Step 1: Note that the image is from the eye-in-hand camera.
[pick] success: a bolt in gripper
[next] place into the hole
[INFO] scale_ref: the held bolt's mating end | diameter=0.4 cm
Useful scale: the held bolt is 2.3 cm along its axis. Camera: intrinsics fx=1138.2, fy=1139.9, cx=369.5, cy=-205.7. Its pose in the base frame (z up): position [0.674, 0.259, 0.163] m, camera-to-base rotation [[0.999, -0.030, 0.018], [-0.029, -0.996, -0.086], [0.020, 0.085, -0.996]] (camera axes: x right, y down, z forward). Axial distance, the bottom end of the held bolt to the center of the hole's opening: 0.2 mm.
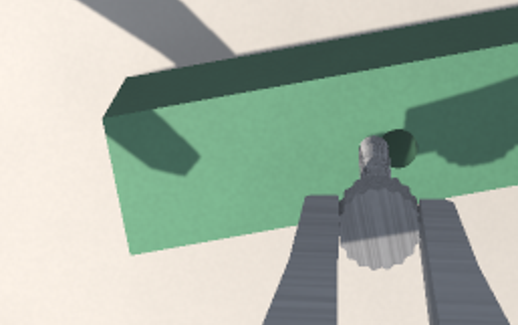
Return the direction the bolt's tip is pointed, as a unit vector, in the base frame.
[0.00, 0.00, -1.00]
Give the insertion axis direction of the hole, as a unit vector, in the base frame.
[0.00, 0.00, -1.00]
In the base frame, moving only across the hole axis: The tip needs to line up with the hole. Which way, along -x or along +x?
+x
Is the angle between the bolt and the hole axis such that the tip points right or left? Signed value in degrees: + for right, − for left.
0
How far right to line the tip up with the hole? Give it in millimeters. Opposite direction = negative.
3.2
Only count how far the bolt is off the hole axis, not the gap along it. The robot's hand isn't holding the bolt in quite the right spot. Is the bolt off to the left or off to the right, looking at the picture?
It's off to the left.
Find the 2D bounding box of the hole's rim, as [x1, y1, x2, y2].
[378, 129, 418, 168]
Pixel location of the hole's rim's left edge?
(378, 150)
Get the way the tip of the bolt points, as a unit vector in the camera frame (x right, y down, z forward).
[-0.02, -0.09, 1.00]
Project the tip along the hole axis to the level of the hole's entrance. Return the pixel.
(373, 148)
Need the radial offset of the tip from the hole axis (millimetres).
3.3
